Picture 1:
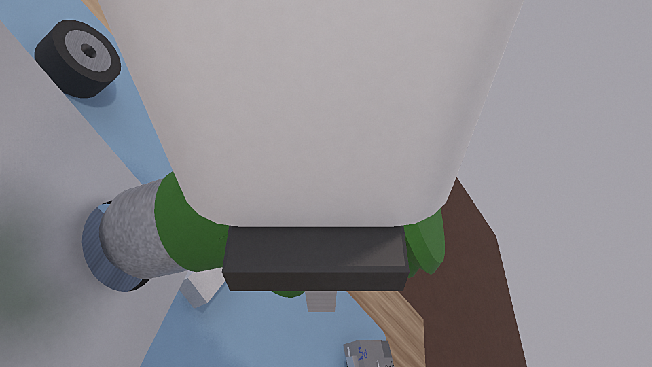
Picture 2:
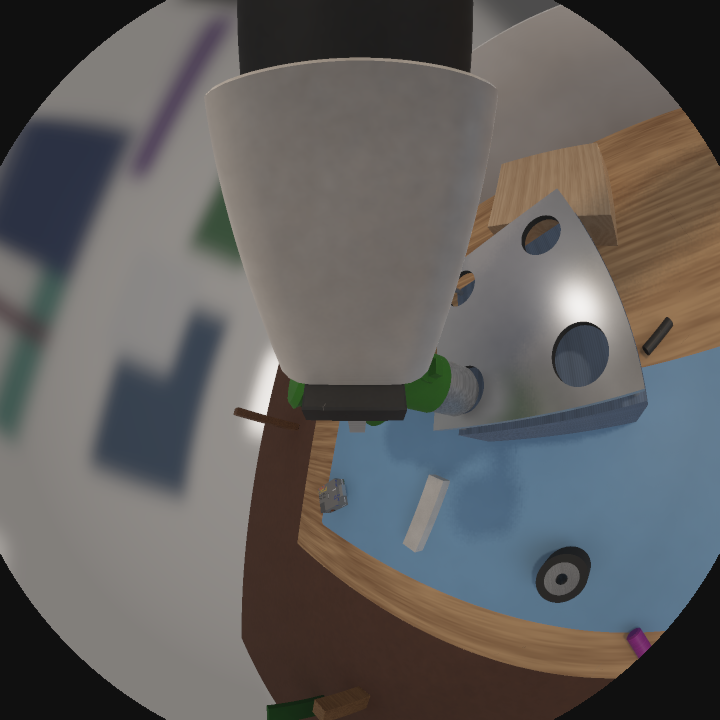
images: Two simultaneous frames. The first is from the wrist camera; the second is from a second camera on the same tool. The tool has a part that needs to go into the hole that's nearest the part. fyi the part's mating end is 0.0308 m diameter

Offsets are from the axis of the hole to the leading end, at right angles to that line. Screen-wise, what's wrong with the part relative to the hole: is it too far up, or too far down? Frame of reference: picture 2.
It's too far down on the screen.
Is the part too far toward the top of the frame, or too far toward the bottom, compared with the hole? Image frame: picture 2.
Too far toward the bottom
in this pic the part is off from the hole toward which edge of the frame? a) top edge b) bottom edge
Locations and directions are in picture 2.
b
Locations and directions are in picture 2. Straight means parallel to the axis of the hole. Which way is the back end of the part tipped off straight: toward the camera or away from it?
The back end is tipped away from the camera.
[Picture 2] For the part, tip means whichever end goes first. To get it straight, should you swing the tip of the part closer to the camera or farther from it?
farther
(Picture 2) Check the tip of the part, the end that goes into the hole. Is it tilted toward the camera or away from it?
Toward the camera
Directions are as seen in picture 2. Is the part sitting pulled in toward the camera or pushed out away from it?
Pulled in toward the camera, 1.9 mm.
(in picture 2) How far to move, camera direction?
1.9 mm away from the camera.
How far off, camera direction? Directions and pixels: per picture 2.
1.9 mm too close to the camera.
